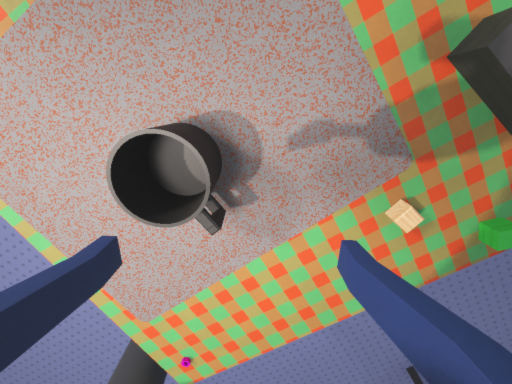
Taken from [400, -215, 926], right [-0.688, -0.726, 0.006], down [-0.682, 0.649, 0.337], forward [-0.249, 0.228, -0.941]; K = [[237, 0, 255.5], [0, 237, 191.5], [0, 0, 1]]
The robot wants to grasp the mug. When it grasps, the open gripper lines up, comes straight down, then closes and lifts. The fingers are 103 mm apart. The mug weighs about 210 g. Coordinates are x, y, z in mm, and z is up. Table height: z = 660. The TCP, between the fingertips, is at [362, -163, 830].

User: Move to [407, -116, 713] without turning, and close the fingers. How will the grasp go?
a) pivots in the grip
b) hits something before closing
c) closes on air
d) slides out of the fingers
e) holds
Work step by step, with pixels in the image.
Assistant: Open fingertips: [117, 178] and [227, 180]
Their height above the table: 53 mm
Way in: clear.
The fingers overlap it by 23 mm from their tips.
Width at the pads: 84 mm
Once gripped, the pads press on it head-on.
Weight: about 210 g
Center of mass: [179, 172], 2 mm horizontally from the middle of where it's gripped
The pads can hold that.
Answer: e

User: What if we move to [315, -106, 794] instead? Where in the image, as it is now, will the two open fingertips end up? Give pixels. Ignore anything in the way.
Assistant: [153, 308] and [296, 310]

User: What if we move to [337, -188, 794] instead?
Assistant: [209, 217] and [376, 220]

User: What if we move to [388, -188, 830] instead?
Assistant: [103, 174] and [349, 180]

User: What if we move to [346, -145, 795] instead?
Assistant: [153, 249] and [313, 252]

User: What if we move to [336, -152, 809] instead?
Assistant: [164, 267] and [338, 270]

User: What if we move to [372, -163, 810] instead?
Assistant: [124, 217] and [315, 220]

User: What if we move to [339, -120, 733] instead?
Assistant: [168, 232] and [280, 234]

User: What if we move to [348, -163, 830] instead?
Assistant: [144, 267] and [355, 271]
